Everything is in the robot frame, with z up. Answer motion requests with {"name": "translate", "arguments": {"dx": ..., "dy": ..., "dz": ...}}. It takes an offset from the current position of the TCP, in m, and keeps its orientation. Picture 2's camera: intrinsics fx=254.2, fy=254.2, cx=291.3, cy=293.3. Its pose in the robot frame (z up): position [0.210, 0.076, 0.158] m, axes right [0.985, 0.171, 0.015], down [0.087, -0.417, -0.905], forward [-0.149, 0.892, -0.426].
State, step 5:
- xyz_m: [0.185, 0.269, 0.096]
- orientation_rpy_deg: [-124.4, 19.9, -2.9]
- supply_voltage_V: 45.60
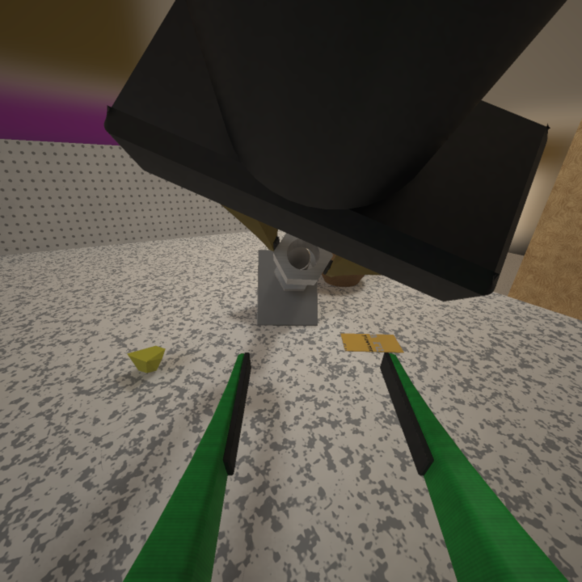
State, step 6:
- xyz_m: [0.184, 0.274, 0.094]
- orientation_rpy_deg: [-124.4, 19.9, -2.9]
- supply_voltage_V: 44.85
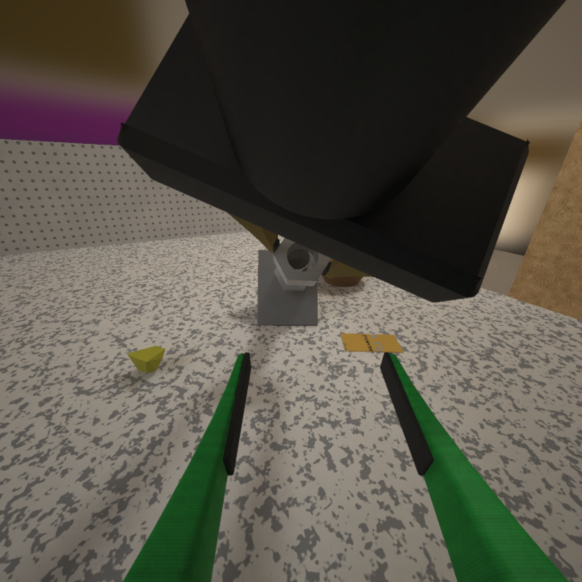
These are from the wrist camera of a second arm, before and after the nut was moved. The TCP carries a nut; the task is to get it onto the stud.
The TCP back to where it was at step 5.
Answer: {"name": "translate", "arguments": {"dx": 0.001, "dy": -0.005, "dz": 0.002}}
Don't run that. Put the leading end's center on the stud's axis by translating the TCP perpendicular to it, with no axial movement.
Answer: {"name": "translate", "arguments": {"dx": -0.003, "dy": 0.003, "dz": 0.005}}
